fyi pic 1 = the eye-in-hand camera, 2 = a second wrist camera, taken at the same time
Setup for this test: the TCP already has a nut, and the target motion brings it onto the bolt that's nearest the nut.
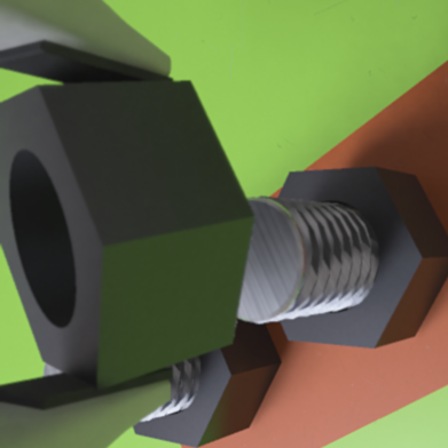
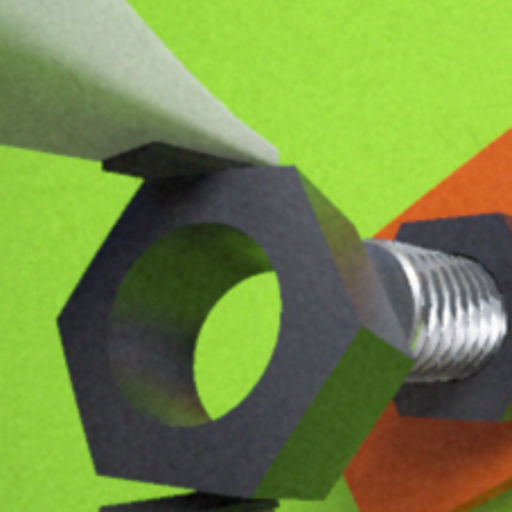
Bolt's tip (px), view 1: (250, 259)
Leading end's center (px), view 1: (178, 215)
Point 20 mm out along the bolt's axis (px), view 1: (145, 262)
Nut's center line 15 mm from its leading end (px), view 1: (58, 237)
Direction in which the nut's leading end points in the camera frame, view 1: [0.72, -0.19, 0.67]
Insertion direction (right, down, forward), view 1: [0.50, 0.01, 0.87]
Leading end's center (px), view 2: (267, 356)
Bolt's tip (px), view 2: (358, 310)
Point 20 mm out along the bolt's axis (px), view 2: (247, 301)
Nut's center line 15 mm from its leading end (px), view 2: (198, 326)
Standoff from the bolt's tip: 15.7 mm
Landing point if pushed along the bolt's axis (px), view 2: (351, 356)
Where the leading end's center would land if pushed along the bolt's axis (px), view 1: (256, 219)
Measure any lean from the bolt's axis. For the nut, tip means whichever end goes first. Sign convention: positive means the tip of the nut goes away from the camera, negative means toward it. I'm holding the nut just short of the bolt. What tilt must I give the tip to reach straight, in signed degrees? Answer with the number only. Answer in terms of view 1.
17
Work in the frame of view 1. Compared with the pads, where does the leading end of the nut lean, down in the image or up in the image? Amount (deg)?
Up, 11 degrees
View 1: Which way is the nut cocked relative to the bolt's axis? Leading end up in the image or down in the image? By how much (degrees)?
Up, 11 degrees
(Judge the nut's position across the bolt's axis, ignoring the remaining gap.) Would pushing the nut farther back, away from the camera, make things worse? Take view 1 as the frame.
No
